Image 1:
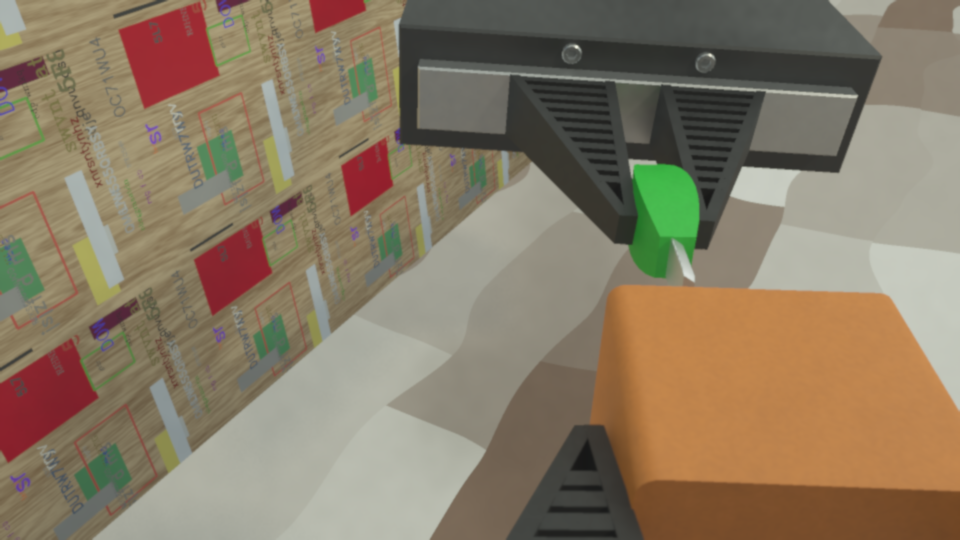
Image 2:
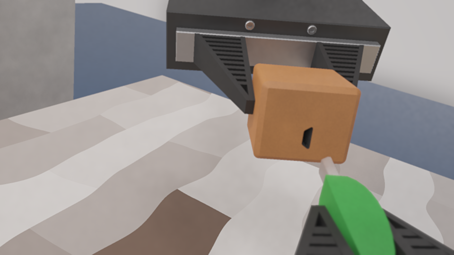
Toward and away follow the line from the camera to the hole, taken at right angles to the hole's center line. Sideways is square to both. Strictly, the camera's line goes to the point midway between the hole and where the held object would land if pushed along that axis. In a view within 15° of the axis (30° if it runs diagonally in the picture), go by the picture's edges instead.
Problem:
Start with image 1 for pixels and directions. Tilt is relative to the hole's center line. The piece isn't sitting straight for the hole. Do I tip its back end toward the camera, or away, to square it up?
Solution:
Toward
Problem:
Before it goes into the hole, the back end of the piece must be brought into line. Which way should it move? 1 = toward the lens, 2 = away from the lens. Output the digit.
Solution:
1
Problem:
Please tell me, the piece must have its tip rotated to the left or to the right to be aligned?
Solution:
To the left.
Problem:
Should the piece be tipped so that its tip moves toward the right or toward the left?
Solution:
Its tip should move toward the left.
